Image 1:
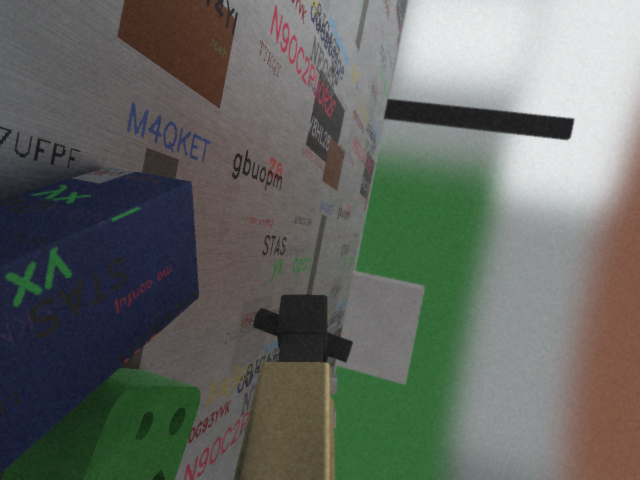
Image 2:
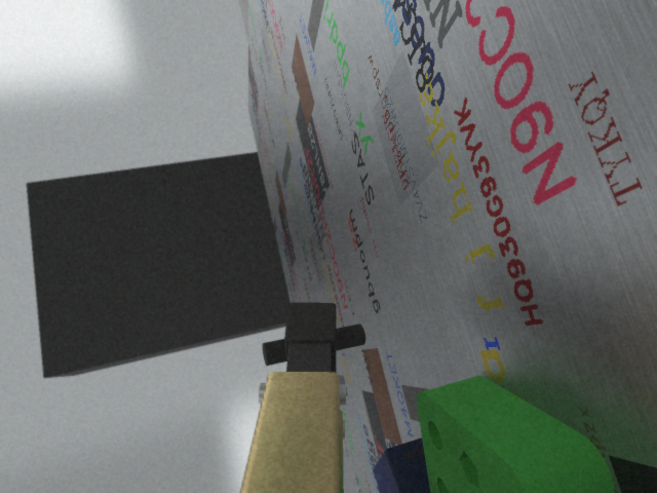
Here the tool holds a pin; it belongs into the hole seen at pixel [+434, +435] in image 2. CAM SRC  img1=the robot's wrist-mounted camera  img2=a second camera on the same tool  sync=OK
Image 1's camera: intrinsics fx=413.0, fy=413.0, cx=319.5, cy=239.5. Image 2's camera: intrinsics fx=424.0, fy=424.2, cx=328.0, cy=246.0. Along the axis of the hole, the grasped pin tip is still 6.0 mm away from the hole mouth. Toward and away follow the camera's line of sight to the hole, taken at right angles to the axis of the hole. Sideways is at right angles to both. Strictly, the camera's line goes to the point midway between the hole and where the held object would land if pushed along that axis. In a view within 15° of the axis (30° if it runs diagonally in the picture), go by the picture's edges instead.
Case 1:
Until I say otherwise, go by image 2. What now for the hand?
Swing the pin's tail end 6 degrees away from the camera, pivoting on its tip. Shift the pin 33 mm down in the image and 22 mm toward the camera. Then slide it straight in.
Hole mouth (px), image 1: [177, 421]
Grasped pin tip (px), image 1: [258, 317]
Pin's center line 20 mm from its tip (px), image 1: [311, 337]
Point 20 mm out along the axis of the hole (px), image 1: [242, 443]
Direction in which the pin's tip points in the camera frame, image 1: [-0.93, -0.30, 0.22]
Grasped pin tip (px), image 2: [361, 334]
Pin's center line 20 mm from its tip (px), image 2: [305, 346]
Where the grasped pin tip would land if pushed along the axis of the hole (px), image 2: [377, 330]
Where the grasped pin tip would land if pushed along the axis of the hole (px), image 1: [242, 313]
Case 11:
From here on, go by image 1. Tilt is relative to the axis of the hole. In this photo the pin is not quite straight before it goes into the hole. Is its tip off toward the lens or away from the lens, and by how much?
Toward the lens, 4°
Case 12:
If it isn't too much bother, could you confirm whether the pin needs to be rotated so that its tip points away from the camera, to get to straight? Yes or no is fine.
Yes
